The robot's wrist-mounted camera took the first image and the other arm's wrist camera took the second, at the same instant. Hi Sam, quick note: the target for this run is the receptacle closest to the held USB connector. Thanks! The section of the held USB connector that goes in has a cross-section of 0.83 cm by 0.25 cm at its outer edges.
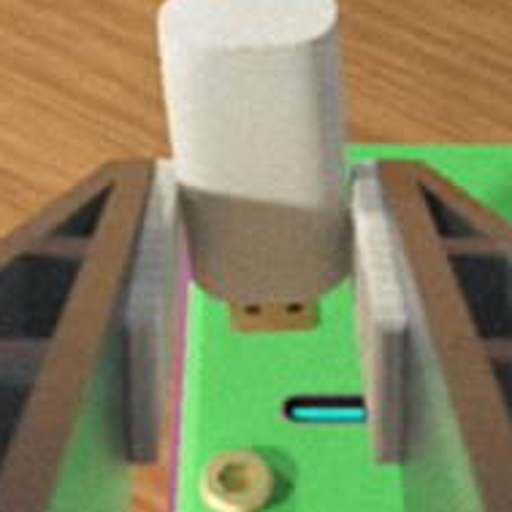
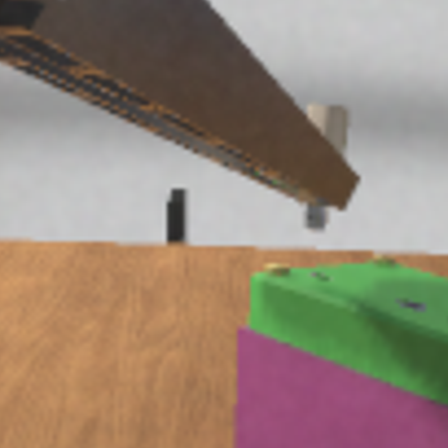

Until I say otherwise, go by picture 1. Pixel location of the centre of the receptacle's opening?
x=328, y=408
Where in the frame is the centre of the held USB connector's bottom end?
x=276, y=323
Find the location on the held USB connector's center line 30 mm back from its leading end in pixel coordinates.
x=251, y=65
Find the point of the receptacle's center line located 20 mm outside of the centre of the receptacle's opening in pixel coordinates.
x=331, y=278
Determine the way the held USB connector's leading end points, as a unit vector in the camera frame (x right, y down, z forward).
[0.07, 0.79, 0.61]
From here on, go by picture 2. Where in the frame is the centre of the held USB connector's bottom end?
x=314, y=230
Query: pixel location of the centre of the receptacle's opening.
x=320, y=276
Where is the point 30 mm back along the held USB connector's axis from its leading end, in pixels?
x=326, y=124
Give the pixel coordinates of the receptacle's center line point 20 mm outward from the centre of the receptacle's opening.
x=324, y=205
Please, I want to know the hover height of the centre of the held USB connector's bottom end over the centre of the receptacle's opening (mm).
12.4 mm
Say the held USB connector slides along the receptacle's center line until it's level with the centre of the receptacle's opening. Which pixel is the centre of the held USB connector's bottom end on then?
x=312, y=273
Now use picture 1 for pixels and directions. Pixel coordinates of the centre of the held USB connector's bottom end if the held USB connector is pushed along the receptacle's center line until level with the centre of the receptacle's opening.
x=277, y=401
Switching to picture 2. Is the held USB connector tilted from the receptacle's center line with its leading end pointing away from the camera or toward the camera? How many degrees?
toward, 6°
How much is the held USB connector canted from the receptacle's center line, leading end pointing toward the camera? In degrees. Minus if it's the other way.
6
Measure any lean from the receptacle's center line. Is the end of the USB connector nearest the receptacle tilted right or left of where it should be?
left
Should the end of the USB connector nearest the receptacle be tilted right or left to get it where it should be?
right
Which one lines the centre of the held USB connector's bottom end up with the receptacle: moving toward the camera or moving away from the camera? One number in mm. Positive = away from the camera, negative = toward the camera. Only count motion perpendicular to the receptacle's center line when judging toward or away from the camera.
-4.3
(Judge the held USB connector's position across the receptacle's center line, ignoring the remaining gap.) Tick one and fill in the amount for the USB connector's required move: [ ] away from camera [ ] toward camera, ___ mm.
Toward camera, 4.3 mm
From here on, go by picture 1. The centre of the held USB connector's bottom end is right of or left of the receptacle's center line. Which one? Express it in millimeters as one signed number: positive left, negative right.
4.9
